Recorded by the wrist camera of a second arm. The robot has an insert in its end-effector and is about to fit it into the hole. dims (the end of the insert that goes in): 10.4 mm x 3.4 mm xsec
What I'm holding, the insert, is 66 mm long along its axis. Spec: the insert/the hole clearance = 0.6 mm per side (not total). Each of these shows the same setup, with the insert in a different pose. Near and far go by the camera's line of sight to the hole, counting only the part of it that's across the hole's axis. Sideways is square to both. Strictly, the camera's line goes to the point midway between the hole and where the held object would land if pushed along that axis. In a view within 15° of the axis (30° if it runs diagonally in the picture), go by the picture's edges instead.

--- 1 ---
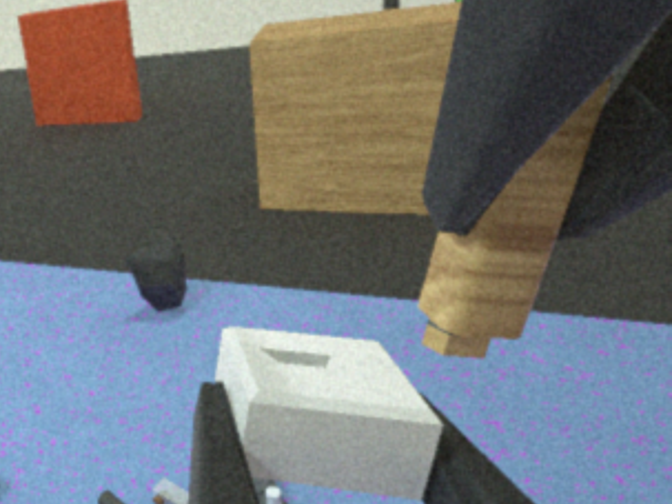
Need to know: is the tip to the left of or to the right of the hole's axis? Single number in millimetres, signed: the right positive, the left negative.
22
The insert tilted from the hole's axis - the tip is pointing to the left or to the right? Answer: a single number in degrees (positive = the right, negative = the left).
-1
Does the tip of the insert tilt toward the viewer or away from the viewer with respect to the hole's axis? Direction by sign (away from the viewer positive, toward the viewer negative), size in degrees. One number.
1
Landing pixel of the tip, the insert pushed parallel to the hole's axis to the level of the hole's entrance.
x=456, y=357

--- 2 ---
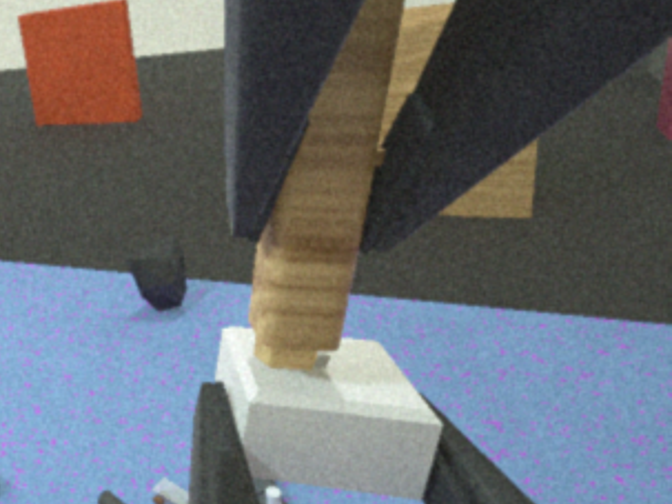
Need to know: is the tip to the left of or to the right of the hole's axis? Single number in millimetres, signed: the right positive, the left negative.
-2
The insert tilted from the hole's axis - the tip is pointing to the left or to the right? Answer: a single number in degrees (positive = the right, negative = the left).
1
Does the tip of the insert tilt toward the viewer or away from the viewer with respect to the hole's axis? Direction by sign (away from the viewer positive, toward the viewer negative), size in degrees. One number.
3
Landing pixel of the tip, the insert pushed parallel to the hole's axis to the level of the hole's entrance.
x=286, y=365
